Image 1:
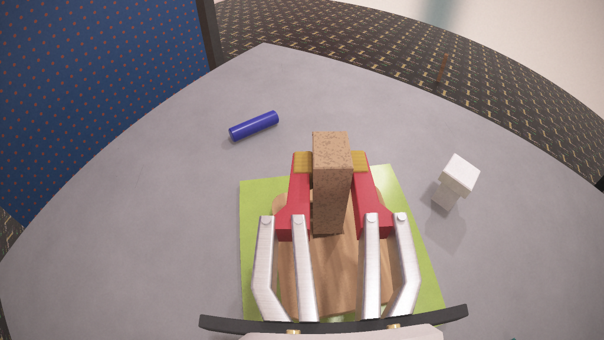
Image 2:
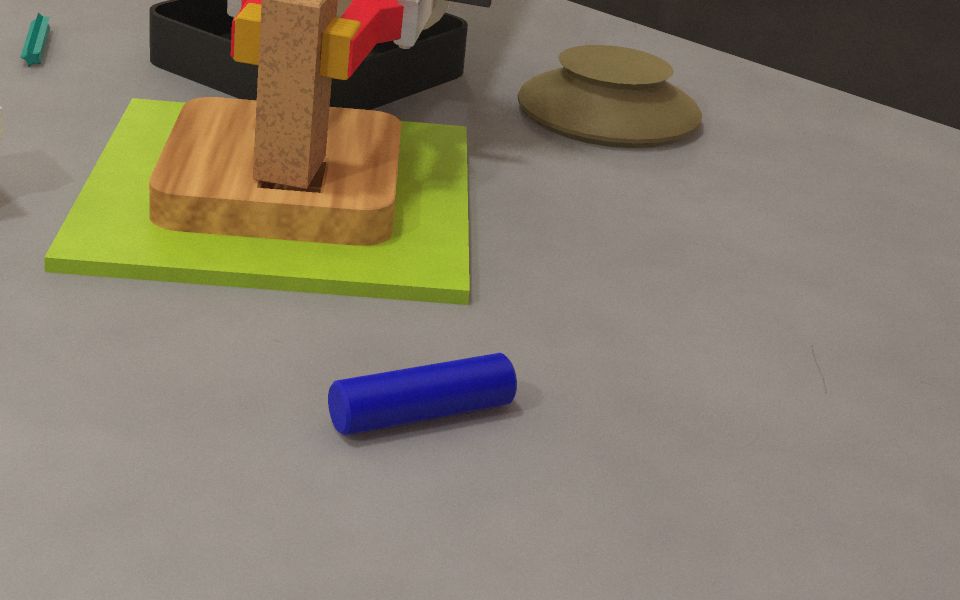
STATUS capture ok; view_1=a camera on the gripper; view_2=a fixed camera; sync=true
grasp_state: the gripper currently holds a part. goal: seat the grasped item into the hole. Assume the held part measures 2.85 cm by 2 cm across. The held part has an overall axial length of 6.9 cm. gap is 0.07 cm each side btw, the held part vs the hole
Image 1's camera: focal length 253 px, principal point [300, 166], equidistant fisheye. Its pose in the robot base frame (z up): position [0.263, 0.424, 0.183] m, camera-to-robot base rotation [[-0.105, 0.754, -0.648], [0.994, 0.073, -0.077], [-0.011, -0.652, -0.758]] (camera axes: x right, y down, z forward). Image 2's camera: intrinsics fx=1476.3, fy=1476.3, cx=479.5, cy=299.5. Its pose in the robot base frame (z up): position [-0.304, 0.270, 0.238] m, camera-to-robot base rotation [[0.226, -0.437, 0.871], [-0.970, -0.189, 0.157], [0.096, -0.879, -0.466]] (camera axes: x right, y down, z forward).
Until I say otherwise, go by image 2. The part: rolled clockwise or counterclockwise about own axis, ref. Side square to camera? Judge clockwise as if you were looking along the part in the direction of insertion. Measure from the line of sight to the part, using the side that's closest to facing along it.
Clockwise

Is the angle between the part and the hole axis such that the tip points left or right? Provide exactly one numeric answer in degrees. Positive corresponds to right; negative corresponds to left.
-1.3

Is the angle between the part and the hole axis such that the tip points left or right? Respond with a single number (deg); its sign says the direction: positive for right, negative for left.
-1.3

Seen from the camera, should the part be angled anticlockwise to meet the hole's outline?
Yes

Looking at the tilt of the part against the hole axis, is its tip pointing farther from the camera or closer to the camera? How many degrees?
Farther, 2.5°
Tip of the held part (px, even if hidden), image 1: [326, 216]
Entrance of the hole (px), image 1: [324, 217]
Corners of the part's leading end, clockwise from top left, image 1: [313, 202], [337, 201], [340, 232], [314, 233]
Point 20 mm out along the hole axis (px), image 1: [326, 202]
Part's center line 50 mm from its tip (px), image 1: [330, 171]
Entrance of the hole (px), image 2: [294, 172]
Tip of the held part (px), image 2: [289, 169]
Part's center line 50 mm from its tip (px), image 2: [298, 40]
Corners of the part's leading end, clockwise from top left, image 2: [275, 150], [323, 158], [305, 189], [255, 180]
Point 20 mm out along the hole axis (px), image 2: [296, 121]
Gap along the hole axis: 0.9 mm
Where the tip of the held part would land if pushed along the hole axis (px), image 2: [289, 171]
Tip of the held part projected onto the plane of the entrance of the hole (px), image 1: [326, 217]
